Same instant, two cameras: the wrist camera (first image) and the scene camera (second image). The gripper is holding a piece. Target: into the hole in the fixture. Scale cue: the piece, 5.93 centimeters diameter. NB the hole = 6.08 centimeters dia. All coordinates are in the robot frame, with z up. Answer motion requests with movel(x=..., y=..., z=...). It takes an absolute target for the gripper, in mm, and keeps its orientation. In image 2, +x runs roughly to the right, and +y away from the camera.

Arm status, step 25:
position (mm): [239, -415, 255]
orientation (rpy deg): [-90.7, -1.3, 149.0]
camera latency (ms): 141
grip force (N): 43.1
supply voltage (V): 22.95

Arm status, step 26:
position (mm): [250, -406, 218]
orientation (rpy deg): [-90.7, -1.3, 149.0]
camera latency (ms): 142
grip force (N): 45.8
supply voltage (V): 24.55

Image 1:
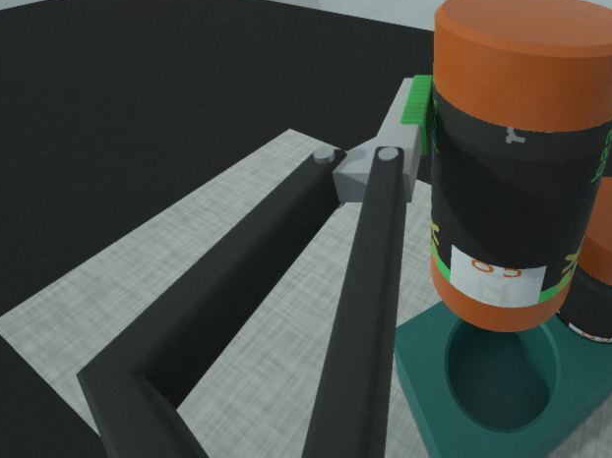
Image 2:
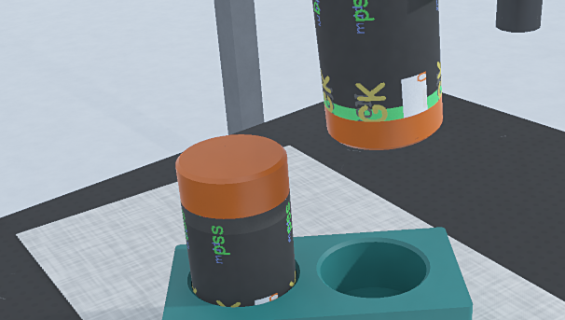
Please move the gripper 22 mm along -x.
movel(x=228, y=-406, z=218)
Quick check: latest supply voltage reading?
24.55 V
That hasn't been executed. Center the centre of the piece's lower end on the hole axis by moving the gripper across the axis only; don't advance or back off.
movel(x=243, y=-402, z=218)
